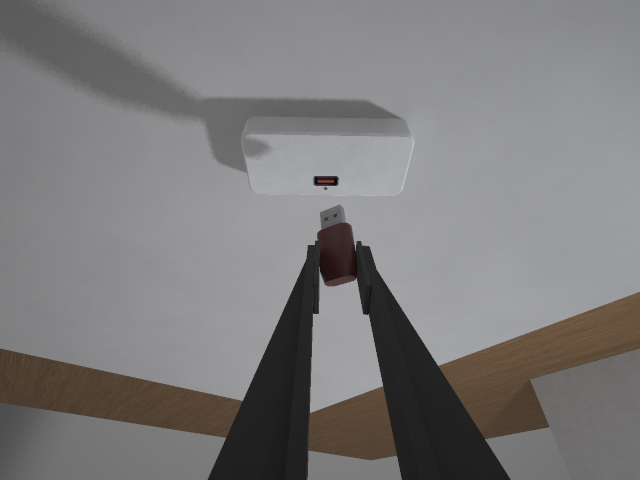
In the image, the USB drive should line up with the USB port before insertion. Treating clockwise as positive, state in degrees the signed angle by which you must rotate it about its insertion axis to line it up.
+32°

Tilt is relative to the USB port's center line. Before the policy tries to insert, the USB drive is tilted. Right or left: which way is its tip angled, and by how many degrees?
Left, 5 degrees

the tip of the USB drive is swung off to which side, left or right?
left

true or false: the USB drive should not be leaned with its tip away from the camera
false

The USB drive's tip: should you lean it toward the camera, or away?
away

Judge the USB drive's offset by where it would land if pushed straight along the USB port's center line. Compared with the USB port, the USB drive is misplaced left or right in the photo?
Right

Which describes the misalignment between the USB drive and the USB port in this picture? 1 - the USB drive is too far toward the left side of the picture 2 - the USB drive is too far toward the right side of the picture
2

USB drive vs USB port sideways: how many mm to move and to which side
2.9 mm, left

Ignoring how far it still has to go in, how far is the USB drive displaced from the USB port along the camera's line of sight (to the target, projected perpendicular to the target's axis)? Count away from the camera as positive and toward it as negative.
-2.2 mm

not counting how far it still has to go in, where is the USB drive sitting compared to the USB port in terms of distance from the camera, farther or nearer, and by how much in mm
nearer, 2.2 mm

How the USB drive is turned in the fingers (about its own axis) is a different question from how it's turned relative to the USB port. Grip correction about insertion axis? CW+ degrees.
+31°

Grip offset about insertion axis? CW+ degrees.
-31°

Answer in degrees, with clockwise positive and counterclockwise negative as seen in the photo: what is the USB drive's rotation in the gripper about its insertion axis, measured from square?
-31°
